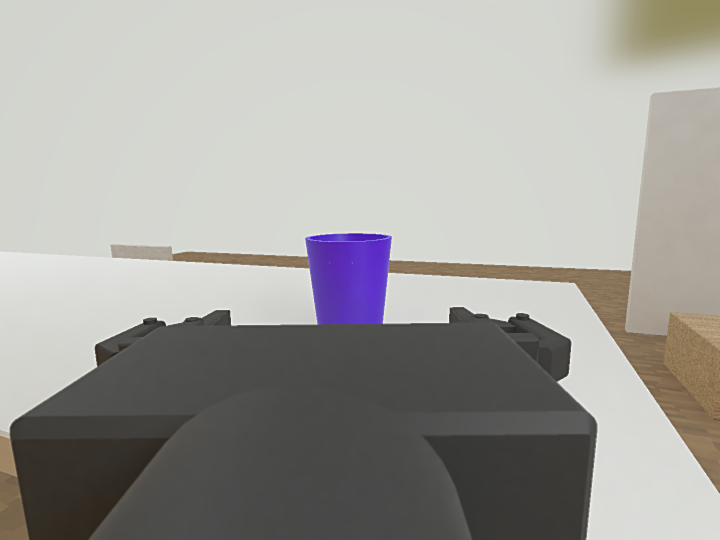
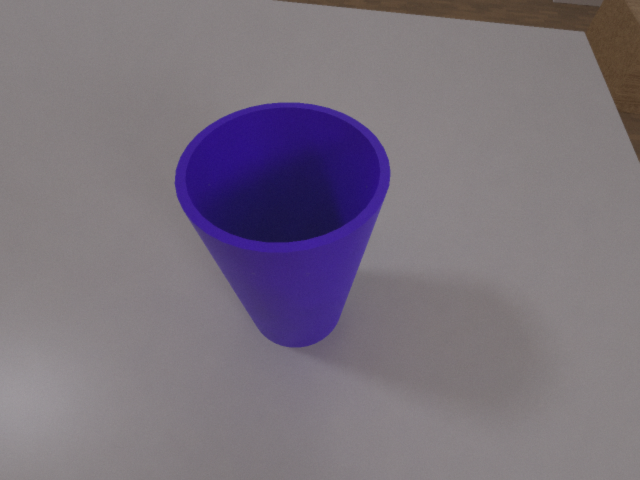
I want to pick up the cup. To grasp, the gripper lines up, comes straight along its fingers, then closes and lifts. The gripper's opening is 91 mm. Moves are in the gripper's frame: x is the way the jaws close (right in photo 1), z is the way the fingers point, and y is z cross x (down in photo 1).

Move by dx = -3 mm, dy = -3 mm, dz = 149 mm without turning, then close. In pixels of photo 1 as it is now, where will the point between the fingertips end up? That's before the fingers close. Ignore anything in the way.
[346, 257]

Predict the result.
It slips out as the fingers close.

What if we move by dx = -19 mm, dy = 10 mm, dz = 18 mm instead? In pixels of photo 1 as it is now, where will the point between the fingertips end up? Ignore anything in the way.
[301, 328]

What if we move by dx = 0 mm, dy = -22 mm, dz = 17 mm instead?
[340, 261]

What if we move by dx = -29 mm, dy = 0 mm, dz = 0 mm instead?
[269, 319]

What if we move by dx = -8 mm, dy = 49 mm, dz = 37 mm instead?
[331, 386]

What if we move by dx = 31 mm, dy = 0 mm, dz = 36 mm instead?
[405, 296]

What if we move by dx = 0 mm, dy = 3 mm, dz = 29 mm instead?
[343, 306]

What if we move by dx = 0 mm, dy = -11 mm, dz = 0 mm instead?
[339, 293]

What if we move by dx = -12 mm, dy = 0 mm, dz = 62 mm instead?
[325, 286]
